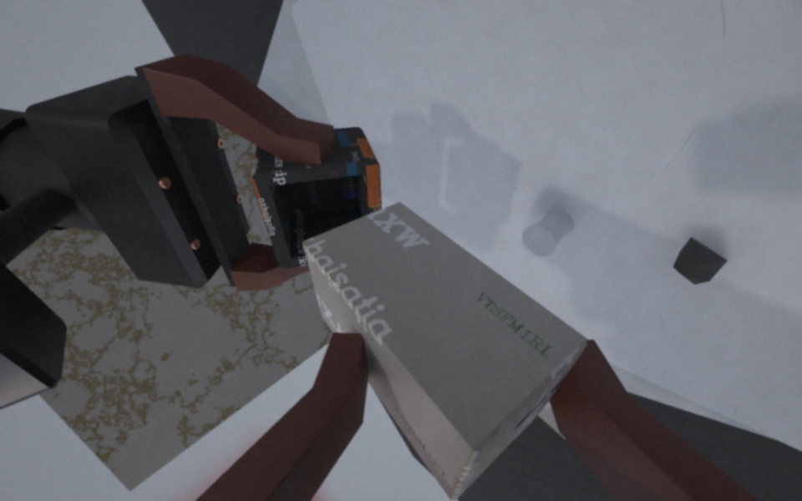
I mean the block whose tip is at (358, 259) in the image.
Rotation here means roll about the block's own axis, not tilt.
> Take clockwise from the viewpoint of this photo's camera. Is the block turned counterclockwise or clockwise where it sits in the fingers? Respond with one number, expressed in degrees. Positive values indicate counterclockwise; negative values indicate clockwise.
0
